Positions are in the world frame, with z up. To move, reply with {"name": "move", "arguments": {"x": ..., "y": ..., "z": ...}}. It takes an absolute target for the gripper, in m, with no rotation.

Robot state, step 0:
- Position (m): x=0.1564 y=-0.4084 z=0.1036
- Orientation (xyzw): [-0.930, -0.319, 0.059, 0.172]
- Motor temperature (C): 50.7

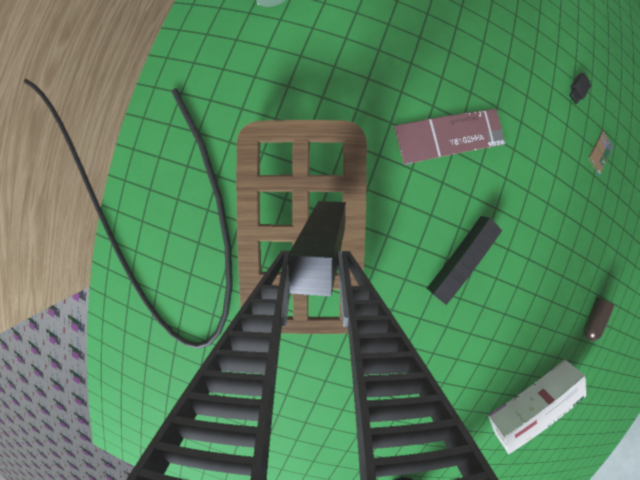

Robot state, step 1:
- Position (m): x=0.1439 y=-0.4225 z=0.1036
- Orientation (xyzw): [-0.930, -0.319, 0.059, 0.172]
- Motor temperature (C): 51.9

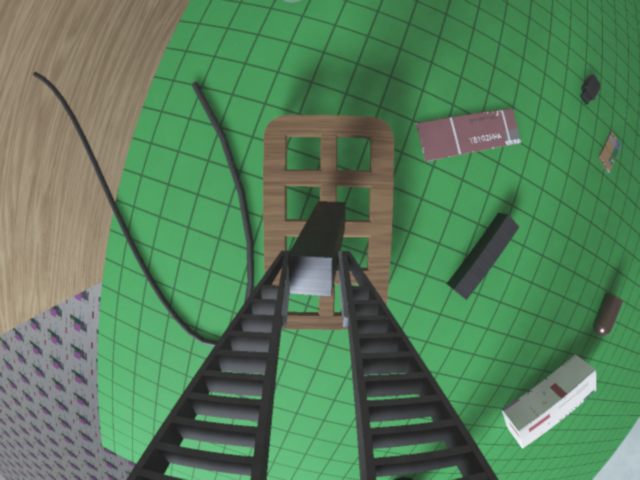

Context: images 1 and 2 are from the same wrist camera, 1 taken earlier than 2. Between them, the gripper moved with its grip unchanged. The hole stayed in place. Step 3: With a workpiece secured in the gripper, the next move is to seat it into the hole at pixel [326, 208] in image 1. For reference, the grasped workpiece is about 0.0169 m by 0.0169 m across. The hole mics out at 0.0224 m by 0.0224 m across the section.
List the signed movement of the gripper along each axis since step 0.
x=-0.0125 y=-0.0141 z=0.0000
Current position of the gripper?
x=0.1439 y=-0.4225 z=0.1036
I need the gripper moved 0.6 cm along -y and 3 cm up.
{"name": "move", "arguments": {"x": 0.1439, "y": -0.4285, "z": 0.1336}}
